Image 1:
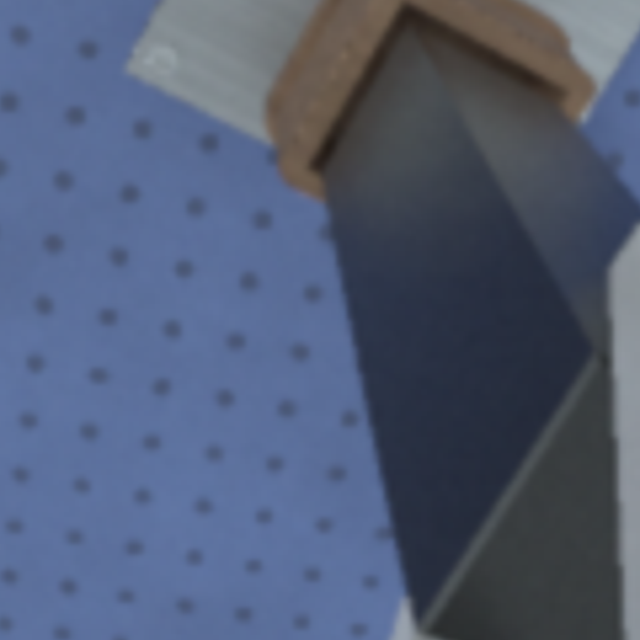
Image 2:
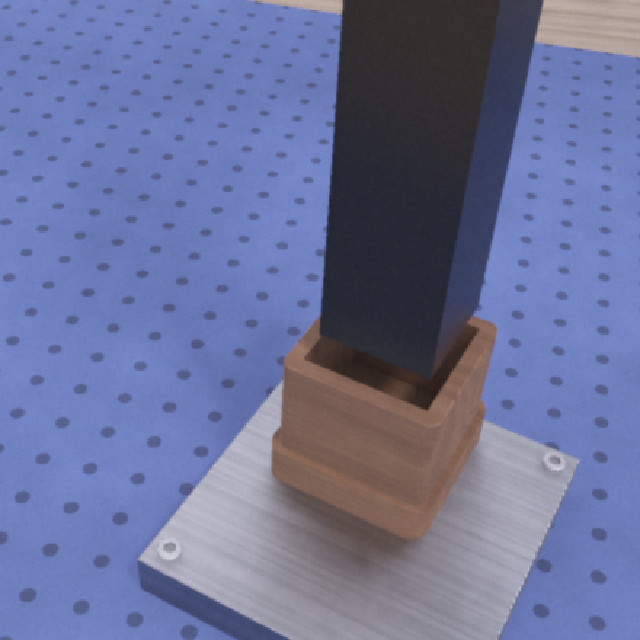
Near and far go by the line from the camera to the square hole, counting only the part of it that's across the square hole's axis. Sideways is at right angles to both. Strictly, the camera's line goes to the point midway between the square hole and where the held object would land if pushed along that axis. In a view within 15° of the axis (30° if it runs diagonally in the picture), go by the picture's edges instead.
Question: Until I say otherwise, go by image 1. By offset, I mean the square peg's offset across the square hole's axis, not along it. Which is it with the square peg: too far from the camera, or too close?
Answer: Too close to the camera, 0.7 mm.
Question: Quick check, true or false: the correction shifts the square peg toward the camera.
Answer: False
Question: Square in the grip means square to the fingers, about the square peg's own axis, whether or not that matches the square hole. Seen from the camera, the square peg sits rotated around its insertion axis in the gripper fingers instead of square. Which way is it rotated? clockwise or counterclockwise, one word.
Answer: counterclockwise
